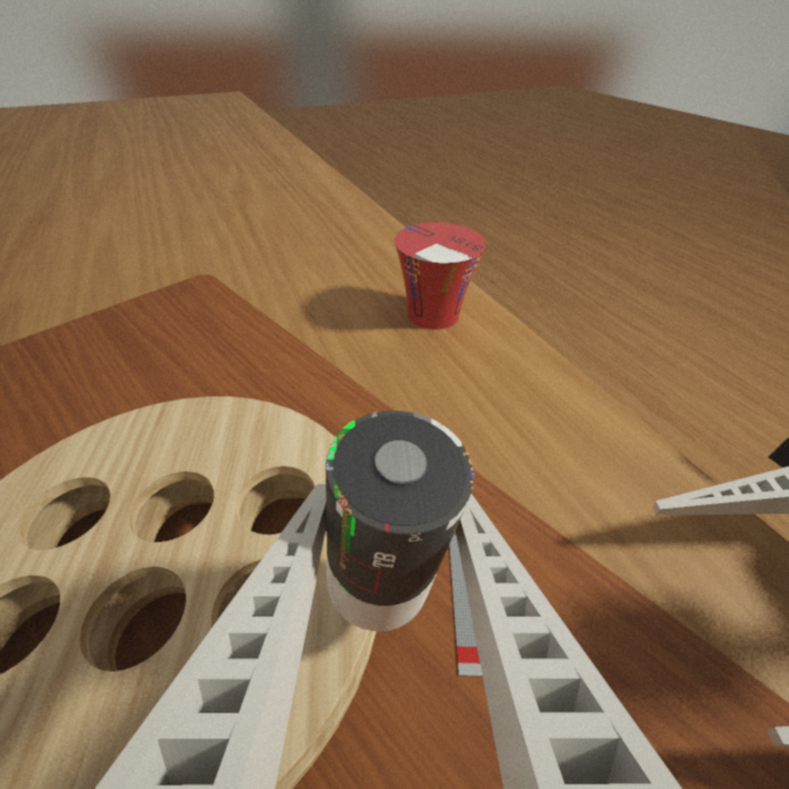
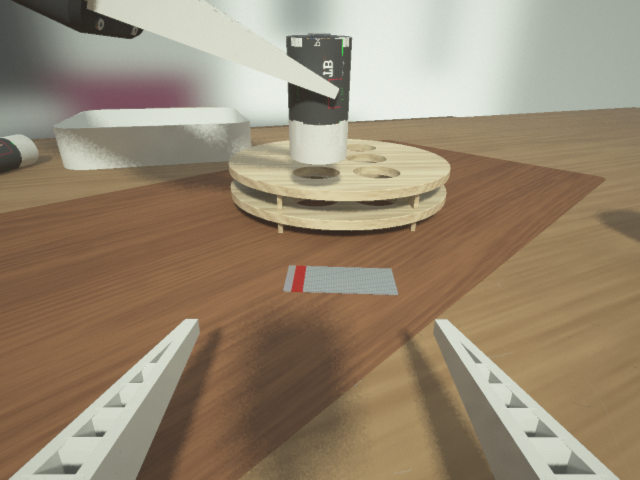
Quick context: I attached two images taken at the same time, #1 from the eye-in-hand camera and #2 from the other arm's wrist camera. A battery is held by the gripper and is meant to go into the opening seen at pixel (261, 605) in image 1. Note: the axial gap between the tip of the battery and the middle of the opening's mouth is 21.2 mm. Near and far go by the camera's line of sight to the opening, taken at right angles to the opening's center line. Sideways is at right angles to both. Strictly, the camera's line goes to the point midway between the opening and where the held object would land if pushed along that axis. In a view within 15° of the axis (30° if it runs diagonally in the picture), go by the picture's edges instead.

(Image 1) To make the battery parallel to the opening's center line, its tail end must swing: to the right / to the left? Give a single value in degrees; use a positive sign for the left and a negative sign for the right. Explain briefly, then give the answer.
Tip at (378, 575)
50 mm back along its center line: (395, 490)
If it were straight, that would be at (374, 490)
The difference has a component of 18.5 px to the right
At about 4.1 px/mm, that's 18.5 / 4.1 = 4.5 mm
Its tail end leans asin(4.5 / 50) = 5° that way, so its tip points to the left
Answer: 5
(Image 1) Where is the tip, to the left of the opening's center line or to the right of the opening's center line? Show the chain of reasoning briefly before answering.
Tip at (378, 575), opening at (261, 605)
Gap along the axis ≈ 21.2 mm
Pushed straight in, it lands at (379, 599)
Its miss has a component of 115.2 px to the right
Scale that way ≈ 2.96 px/mm
Offset = 115.2 / 2.96 = 38.9 mm
Answer: Right
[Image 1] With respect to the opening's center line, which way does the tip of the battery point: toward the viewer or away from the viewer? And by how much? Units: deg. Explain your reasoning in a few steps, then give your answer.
Tip at (378, 575)
50 mm back along its center line: (395, 490)
If it were straight, that would be at (374, 490)
The difference has a component of 7.8 px toward the viewer
At about 3.69 px/mm, that's 7.8 / 3.69 = 2.1 mm
Its tail end leans asin(2.1 / 50) = 2° that way, so its tip points away from the viewer
Answer: Away, 2°
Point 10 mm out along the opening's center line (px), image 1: (254, 594)
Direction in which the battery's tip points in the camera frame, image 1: [-0.11, 0.71, 0.70]
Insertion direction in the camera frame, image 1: [-0.01, 0.71, 0.70]
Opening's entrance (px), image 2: (316, 172)
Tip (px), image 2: (318, 155)
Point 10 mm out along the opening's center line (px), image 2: (316, 158)
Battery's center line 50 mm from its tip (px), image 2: (318, 60)
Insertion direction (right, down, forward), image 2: [-0.01, 0.90, 0.43]
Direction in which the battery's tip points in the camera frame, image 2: [-0.01, 0.86, 0.52]
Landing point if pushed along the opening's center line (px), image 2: (317, 190)
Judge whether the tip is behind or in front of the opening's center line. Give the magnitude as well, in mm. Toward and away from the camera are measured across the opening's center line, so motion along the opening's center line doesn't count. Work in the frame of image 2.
In front, 42.0 mm
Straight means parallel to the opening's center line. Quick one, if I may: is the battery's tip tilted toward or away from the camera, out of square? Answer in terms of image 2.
Away
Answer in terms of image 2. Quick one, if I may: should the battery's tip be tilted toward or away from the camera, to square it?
Toward
